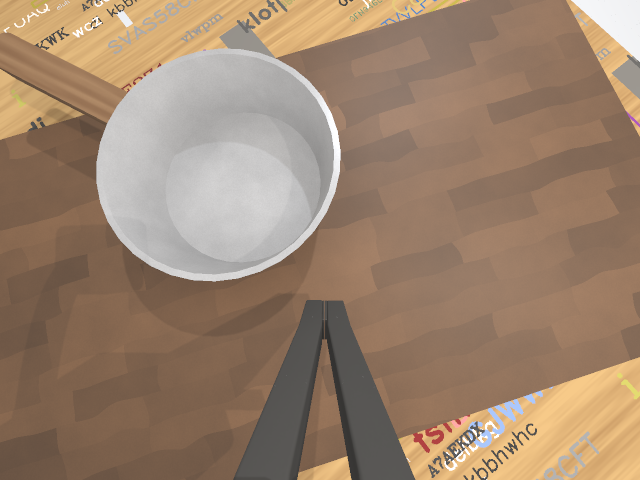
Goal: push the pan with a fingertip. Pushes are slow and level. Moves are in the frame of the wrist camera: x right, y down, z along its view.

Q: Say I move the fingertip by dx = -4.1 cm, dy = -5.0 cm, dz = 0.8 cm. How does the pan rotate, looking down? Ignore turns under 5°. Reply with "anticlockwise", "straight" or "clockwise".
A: straight

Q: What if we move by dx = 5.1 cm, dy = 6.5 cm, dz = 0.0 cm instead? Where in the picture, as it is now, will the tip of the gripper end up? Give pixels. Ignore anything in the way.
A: [416, 426]

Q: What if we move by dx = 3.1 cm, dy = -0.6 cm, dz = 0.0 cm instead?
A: [380, 299]

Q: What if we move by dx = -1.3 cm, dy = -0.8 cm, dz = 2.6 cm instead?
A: [304, 287]

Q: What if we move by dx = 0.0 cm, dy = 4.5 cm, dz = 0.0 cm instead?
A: [324, 389]

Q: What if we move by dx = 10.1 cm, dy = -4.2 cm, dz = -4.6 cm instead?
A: [600, 233]

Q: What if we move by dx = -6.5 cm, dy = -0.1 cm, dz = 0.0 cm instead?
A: [207, 308]
